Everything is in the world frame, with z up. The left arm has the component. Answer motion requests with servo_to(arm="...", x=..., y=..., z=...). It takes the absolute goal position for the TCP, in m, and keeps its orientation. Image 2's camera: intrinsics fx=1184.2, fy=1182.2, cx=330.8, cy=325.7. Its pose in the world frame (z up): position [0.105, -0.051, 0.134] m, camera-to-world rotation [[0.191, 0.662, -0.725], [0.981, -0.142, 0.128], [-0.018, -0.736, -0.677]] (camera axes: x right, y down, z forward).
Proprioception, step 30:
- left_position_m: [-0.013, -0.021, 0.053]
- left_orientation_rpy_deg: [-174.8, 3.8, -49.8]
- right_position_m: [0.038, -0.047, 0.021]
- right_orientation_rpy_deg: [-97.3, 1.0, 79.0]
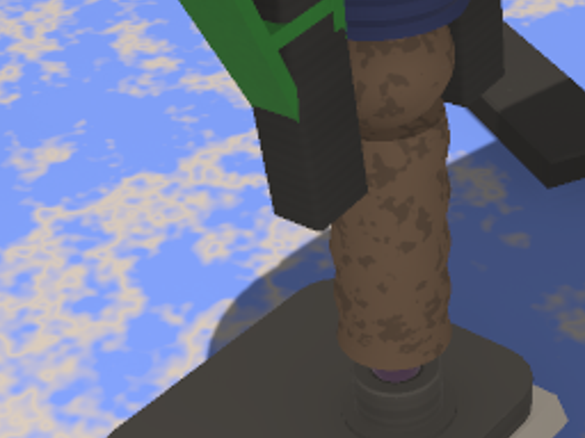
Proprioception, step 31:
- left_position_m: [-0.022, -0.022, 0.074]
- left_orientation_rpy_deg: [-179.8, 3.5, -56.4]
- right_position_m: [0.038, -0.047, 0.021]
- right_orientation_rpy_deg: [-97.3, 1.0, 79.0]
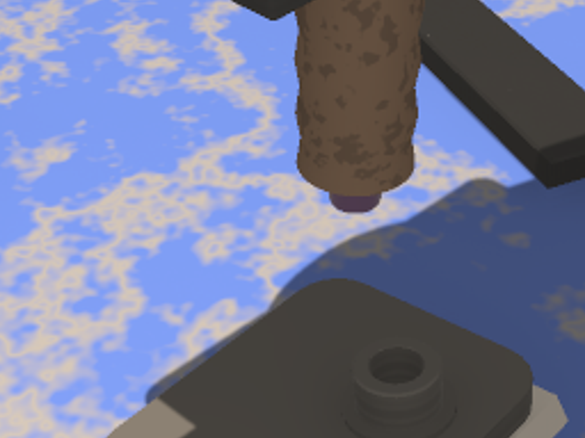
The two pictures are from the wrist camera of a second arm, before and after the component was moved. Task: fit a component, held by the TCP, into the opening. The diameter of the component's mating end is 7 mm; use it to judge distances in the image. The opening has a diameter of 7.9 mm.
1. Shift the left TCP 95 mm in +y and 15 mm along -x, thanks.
servo_to(arm="left", x=-0.037, y=0.073, z=0.074)
